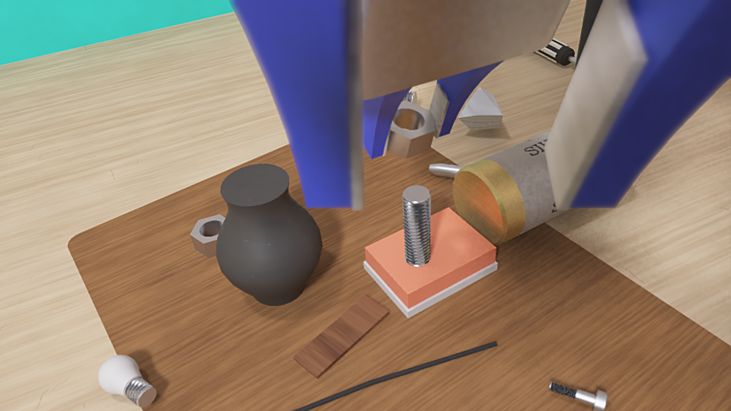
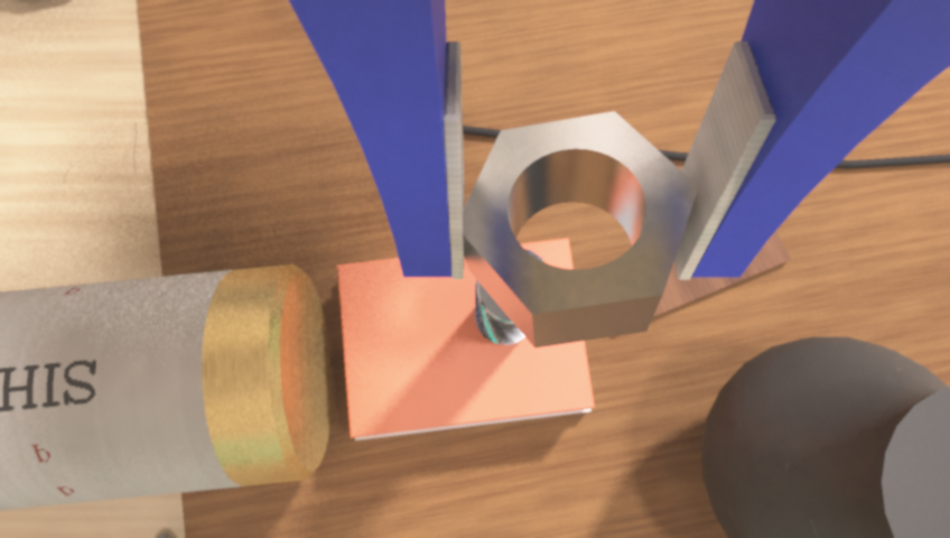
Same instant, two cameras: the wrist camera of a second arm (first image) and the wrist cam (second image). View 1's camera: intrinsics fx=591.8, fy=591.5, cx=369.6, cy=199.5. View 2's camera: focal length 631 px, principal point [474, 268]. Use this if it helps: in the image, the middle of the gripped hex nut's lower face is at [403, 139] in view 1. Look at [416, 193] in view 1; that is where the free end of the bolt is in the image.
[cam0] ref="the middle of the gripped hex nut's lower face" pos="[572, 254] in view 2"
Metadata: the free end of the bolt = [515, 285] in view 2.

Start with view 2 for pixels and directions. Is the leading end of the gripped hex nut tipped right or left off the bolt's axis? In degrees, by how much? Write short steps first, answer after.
Leading end at [572, 254]
10 mm back along its center line: [574, 220]
If it were straight, that would be at [584, 236]
The difference has a component of 8.8 px left
At about 7.96 px/mm, that's 8.8 / 7.96 = 1.1 mm
Its rear end leans asin(1.1 / 10) = 6° that way, so its leading end points right
So: right, 6°

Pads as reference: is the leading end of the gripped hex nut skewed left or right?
right

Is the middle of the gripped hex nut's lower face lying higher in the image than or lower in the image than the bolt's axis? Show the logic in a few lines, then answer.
Leading end at [572, 254], bolt at [515, 285]
Gap along the axis ≈ 36.6 mm
Pushed straight on, it lands at [544, 295]
Its miss has a component of 10.3 px toward the bottom of the picture
Scale that way ≈ 4.99 px/mm
Offset = 10.3 / 4.99 = 2.1 mm
So: lower

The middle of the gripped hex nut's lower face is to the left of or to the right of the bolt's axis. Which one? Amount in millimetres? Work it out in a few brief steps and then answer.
Leading end at [572, 254], bolt at [515, 285]
Gap along the axis ≈ 36.6 mm
Pushed straight on, it lands at [544, 295]
Its miss has a component of 28.9 px right
Scale that way ≈ 5.06 px/mm
Offset = 28.9 / 5.06 = 5.7 mm
So: right, 5.7 mm

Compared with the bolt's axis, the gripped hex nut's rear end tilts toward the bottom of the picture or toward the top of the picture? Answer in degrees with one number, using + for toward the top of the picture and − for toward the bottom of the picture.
12

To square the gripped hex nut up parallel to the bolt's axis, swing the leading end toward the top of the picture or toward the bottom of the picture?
up
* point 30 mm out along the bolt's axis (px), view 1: [415, 148]
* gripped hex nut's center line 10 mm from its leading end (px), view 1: [407, 124]
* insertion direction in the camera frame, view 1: [0.06, 0.77, 0.63]
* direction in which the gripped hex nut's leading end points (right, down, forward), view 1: [-0.13, 0.67, 0.74]
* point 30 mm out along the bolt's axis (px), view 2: [527, 250]
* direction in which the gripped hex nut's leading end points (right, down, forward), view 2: [0.11, 0.40, 0.91]
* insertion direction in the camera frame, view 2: [0.00, 0.20, 0.98]
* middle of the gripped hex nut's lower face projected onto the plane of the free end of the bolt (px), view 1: [405, 194]
